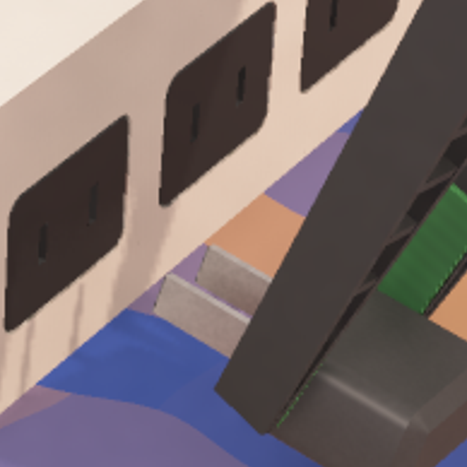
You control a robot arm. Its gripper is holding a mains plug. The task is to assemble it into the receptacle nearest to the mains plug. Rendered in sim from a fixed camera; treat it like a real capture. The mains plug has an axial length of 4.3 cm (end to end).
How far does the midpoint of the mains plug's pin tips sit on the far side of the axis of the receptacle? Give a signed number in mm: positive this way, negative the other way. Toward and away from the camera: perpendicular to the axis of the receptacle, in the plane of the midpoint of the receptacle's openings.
1

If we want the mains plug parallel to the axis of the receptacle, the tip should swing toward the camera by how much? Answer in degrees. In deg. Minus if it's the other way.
-8

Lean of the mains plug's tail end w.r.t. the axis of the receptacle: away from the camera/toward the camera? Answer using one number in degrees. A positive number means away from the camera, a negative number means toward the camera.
8

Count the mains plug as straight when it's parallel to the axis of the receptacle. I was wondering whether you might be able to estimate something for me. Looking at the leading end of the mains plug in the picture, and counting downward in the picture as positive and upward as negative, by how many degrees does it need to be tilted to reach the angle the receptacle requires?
+6°

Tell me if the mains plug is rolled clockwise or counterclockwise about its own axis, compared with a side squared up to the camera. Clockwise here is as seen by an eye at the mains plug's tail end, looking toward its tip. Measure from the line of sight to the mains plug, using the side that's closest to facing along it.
counterclockwise

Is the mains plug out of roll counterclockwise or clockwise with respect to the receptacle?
clockwise

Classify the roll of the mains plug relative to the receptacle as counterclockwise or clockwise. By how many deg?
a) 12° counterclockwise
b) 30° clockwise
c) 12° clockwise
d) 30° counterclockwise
c

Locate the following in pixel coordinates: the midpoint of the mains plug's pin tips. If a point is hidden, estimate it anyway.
(181, 276)

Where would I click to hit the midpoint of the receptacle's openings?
(68, 224)

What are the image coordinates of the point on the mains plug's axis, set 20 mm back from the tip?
(302, 347)

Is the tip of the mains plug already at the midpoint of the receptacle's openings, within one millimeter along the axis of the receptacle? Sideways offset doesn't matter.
no

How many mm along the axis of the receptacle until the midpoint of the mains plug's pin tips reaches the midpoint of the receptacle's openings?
19 mm

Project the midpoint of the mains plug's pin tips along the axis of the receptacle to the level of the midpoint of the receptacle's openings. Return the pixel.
(69, 225)

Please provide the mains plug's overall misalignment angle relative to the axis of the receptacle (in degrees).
10°
